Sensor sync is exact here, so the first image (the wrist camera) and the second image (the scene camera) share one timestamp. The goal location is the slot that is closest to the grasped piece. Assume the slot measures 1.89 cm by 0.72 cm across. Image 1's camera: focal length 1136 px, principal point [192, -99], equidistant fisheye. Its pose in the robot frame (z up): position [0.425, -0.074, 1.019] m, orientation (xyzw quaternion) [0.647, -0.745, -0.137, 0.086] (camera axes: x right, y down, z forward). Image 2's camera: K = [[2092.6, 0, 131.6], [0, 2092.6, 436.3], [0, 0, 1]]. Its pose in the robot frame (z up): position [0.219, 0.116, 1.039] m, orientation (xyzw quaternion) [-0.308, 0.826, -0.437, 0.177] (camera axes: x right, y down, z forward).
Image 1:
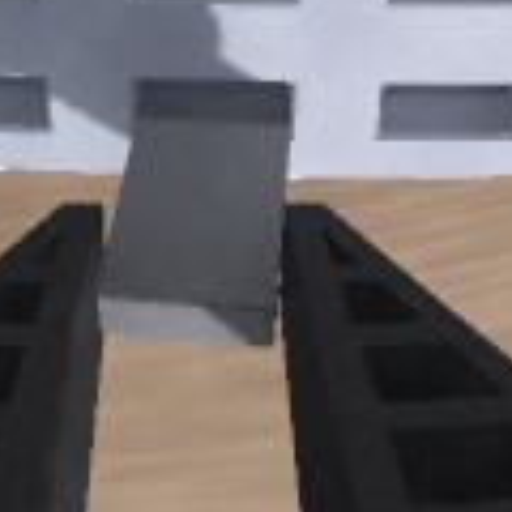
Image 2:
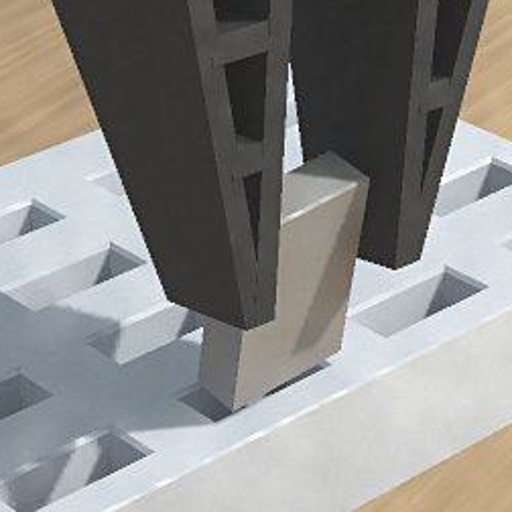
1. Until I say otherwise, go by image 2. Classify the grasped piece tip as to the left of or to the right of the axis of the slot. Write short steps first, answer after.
Tip at [269, 368], slot at [252, 379]
Gap along the axis ≈ 2.8 mm
Pushed straight in, it lands at [269, 387]
Its miss has a component of 17.0 px to the right
Scale that way ≈ 7.93 px/mm
Offset = 17.0 / 7.93 = 2.1 mm
Answer: right

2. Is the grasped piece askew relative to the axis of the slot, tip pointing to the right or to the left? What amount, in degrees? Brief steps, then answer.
Tip at [269, 368]
20 mm back along its center line: [286, 246]
If it were straight, that would be at [271, 226]
The difference has a component of 14.7 px to the right
At about 8.41 px/mm, that's 14.7 / 8.41 = 1.7 mm
Its back end leans asin(1.7 / 20) = 5° that way, so its tip points to the left
Answer: 5° left

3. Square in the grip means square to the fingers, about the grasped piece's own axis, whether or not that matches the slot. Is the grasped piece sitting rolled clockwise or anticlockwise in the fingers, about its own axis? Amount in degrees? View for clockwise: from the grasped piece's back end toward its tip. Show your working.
Across its tip, its midline runs from [251, 353] to [287, 382]
Square in the fingers, that would run from [252, 353] to [286, 383]
So it's rolled about 1° anticlockwise
Answer: 1° anticlockwise

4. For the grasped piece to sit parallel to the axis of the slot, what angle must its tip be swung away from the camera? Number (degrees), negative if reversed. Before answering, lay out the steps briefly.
If it were straight, the grasped piece would be seen about 58° from end-on
It's seen about 47° from end-on
Its back end leans 58 - 47 = 11° nearer to the camera, so its tip points further from the camera
Answer: -11

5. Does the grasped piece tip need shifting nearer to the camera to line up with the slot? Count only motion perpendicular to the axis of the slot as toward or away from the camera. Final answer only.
no

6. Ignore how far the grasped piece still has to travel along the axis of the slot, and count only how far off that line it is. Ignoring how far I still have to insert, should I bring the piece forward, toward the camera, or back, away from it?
I should bring it back.
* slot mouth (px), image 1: [212, 109]
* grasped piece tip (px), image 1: [214, 141]
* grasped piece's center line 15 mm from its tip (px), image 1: [199, 231]
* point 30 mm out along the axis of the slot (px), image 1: [202, 255]
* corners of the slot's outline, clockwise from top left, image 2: [177, 395], [286, 342], [325, 364], [215, 418]
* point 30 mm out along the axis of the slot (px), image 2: [254, 165]
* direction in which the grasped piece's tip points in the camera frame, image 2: [-0.05, 0.70, 0.71]
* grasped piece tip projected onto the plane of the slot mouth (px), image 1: [215, 129]
